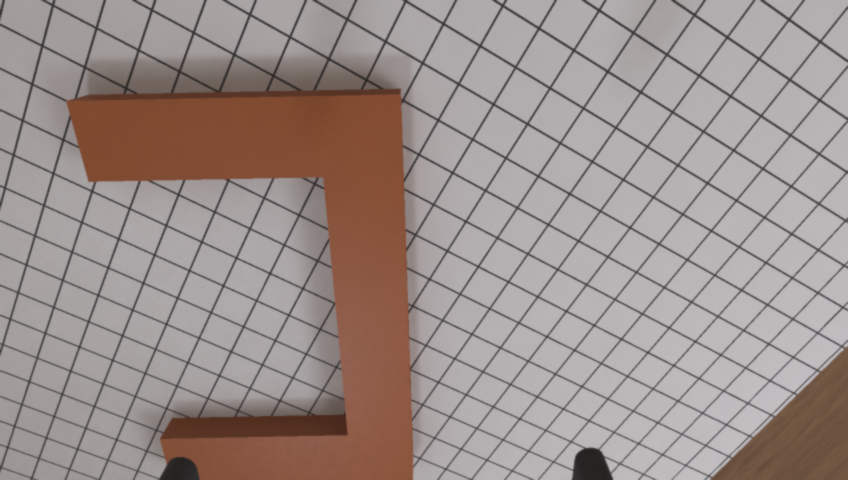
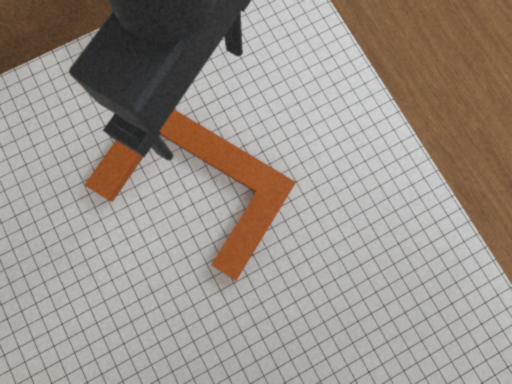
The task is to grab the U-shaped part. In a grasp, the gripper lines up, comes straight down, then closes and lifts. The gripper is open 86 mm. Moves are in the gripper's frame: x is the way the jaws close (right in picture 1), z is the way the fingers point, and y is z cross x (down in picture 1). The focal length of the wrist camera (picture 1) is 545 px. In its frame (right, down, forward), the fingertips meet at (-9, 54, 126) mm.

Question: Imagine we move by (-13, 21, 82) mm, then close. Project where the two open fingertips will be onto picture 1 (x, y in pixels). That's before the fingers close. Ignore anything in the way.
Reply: (254, 347) and (478, 342)

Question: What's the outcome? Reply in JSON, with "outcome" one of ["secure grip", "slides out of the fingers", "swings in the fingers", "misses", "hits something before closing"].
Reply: {"outcome": "secure grip"}

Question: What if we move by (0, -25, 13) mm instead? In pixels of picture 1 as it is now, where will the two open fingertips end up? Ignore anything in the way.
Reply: (200, 357) and (568, 348)

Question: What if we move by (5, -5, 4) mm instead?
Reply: (222, 448) and (590, 440)
